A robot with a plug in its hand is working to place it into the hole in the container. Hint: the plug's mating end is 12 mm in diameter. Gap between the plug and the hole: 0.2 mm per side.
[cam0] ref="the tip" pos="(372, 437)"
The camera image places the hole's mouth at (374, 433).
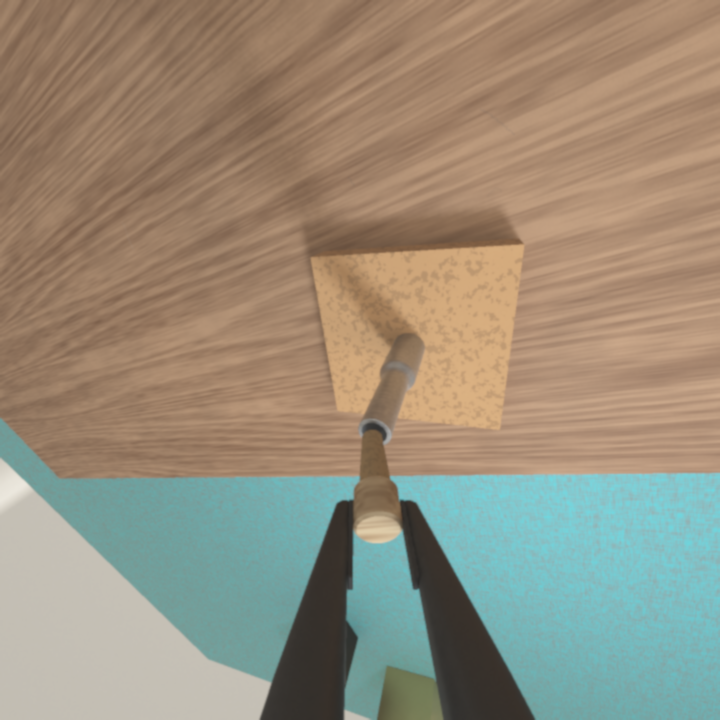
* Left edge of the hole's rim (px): (362, 427)
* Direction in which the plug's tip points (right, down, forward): [-0.01, -0.48, 0.88]
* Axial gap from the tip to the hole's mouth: 3.1 mm
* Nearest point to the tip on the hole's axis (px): (372, 437)
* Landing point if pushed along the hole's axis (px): (373, 433)

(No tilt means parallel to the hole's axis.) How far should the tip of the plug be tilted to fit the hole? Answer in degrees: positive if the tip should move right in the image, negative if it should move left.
+18°

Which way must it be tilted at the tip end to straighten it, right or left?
right

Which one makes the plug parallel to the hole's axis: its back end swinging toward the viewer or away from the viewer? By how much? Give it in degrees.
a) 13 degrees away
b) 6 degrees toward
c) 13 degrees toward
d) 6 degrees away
d

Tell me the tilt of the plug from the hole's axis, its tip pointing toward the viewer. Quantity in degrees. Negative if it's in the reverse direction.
-6
